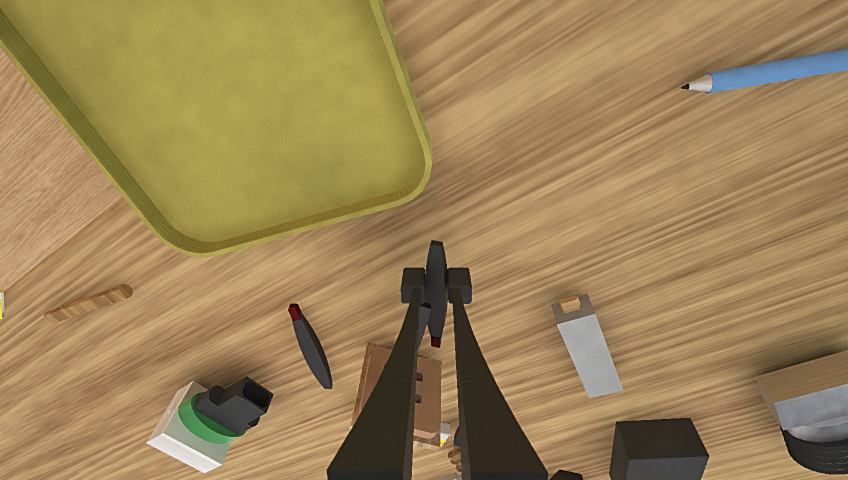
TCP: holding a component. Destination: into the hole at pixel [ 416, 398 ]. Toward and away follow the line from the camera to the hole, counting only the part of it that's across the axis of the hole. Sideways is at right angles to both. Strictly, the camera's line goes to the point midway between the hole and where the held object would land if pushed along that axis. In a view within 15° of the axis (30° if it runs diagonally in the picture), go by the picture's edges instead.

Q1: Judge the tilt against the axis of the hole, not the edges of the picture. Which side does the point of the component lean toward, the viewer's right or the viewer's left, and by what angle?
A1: The viewer's right, 16°
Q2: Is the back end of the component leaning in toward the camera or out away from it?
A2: toward
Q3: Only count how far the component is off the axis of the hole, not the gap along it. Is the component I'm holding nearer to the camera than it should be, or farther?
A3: It's farther than it should be.
